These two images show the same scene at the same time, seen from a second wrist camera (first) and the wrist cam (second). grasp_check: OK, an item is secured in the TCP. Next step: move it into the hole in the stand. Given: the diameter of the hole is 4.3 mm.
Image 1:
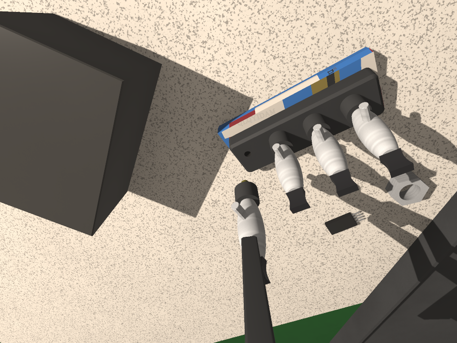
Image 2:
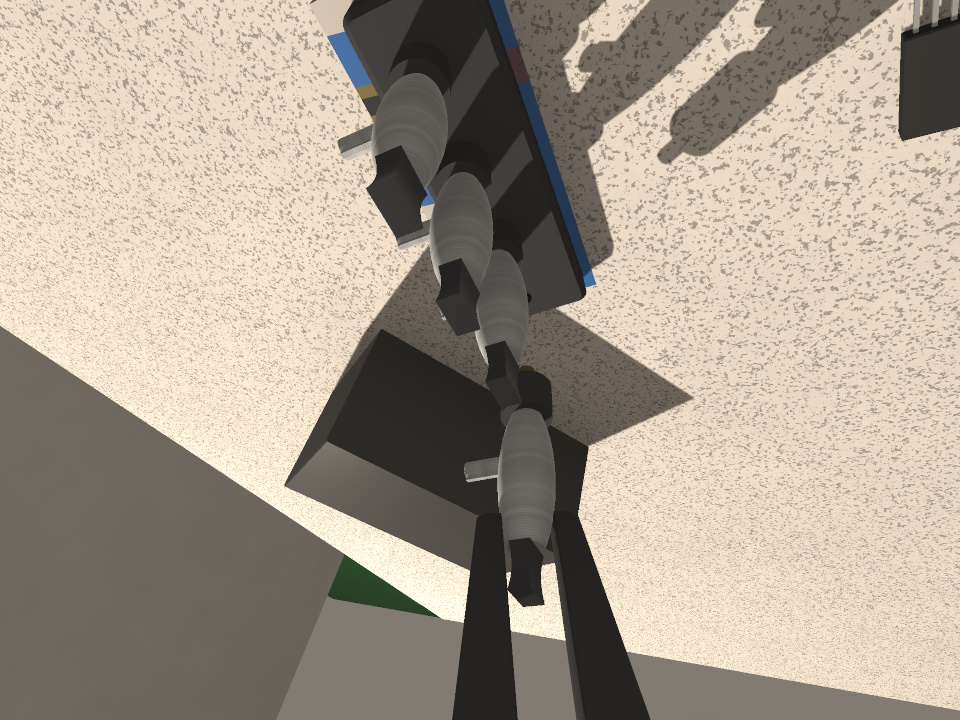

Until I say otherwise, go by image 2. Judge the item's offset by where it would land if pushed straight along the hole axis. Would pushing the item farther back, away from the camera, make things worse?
Yes
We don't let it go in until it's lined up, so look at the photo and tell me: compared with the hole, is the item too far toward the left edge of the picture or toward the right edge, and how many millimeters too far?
Toward the left edge, 1.1 mm
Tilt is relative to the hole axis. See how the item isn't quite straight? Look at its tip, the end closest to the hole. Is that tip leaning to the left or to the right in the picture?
Right
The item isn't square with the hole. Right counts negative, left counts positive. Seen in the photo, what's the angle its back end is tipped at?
4°
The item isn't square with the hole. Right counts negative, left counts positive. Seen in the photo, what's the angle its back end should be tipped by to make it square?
-4°
